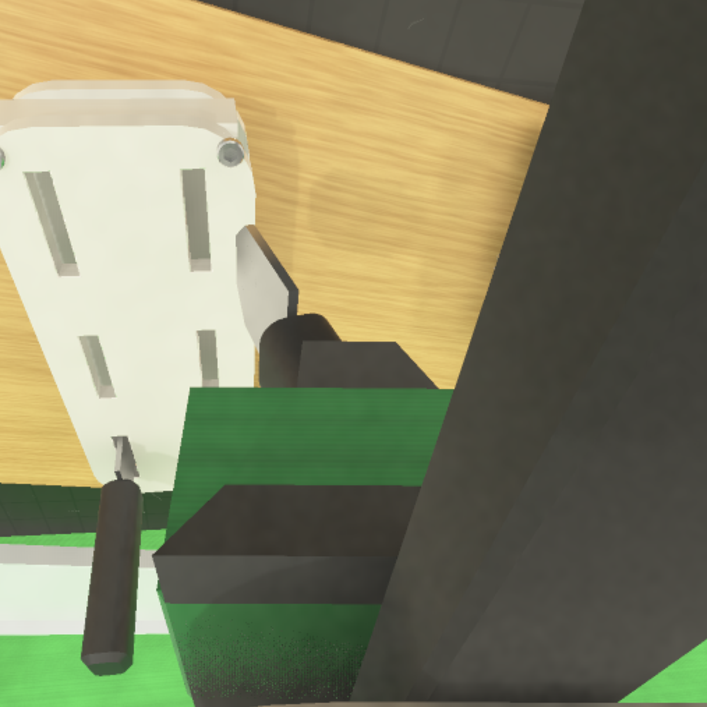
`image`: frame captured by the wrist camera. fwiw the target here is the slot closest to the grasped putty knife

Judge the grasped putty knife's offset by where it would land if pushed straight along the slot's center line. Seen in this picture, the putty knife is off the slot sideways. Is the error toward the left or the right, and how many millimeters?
Toward the right, 9 mm

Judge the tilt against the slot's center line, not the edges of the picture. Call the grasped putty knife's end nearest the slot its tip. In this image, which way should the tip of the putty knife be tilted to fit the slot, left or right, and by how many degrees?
Right, 13 degrees

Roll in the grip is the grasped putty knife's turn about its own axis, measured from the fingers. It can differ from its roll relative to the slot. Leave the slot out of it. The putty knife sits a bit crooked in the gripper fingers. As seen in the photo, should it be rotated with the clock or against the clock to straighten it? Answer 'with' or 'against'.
against

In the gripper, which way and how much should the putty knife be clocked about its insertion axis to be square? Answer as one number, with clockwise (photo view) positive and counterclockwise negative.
-2°

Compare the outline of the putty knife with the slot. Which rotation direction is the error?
Clockwise

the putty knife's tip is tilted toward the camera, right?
no

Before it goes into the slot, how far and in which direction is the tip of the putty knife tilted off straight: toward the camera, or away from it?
6° away from the camera

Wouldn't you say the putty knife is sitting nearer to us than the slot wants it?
Yes

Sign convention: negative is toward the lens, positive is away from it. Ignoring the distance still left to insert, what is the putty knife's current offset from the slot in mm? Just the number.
-1
